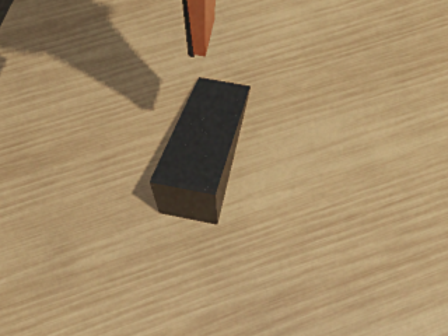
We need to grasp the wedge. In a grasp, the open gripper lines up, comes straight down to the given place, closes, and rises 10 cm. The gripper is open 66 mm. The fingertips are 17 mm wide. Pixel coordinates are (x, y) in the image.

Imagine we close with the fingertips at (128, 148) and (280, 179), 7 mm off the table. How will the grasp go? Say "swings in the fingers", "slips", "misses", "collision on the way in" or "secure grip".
secure grip
